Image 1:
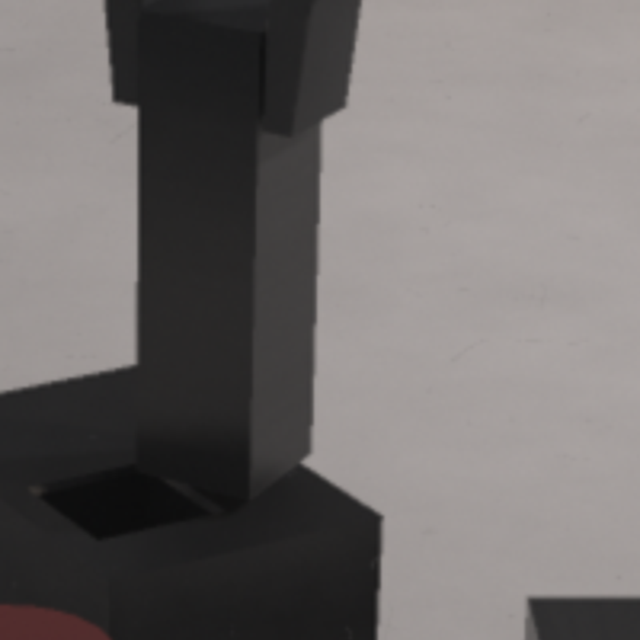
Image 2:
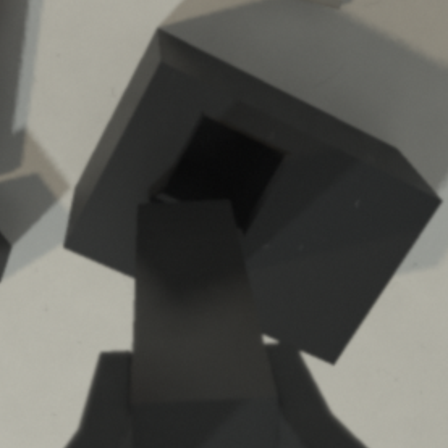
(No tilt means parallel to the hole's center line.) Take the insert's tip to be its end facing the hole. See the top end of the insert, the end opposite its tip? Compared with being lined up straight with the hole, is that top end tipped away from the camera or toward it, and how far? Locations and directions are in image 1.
Toward the camera, 1.6 degrees.
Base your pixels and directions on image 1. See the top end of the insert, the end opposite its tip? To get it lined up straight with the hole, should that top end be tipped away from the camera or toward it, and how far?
Away from the camera, 1.6 degrees.
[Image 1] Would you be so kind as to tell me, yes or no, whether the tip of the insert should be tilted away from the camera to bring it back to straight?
No
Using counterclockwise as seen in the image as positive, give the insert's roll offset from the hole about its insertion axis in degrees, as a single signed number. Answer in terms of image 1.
29.2
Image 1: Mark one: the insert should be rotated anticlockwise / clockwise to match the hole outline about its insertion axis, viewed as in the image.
clockwise
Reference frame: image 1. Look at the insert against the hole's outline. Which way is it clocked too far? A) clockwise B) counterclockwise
B
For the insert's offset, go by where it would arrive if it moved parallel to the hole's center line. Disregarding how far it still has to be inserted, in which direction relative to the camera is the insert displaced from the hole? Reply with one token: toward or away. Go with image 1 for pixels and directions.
away
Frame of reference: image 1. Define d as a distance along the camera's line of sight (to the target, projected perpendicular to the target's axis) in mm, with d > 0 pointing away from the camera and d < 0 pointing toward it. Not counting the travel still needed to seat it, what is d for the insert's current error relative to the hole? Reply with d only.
7.9
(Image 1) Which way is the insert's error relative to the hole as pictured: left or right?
Right
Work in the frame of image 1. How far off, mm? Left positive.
-14.6 mm
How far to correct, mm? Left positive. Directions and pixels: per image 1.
14.6 mm
